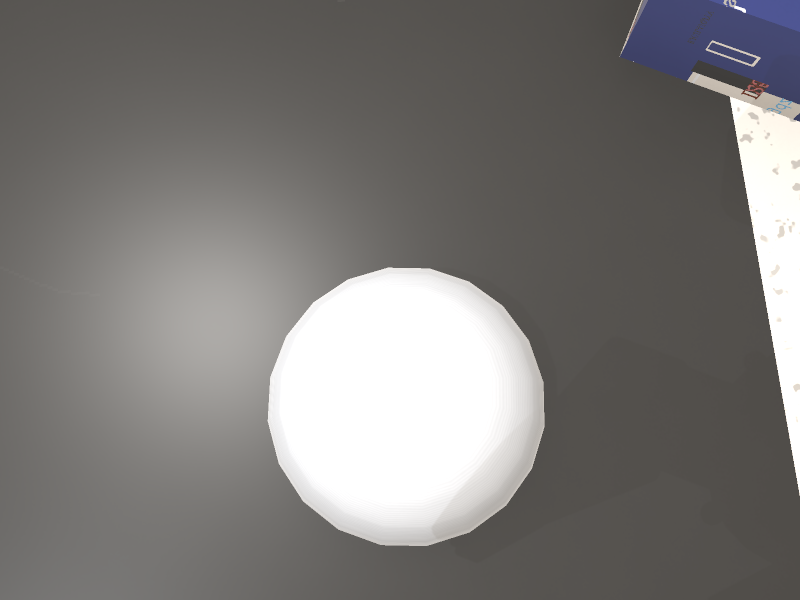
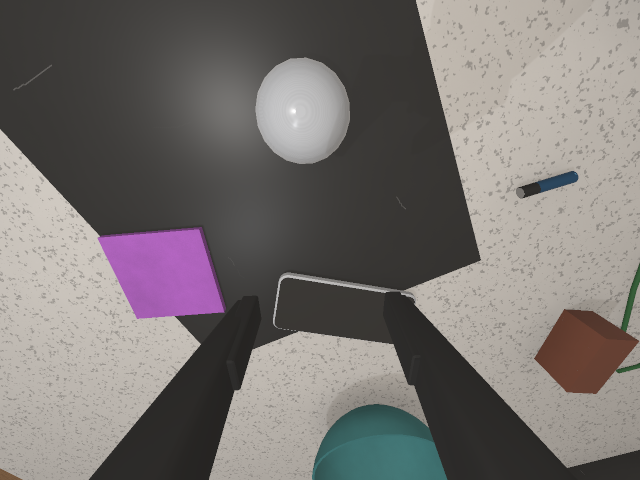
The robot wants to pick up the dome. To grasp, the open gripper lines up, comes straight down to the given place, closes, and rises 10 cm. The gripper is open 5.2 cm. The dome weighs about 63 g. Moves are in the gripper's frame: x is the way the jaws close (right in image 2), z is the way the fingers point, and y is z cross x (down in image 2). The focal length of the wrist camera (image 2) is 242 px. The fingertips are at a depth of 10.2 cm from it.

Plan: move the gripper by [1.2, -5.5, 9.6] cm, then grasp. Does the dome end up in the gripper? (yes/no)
no

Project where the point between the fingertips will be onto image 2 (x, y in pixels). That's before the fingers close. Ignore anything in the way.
[334, 151]
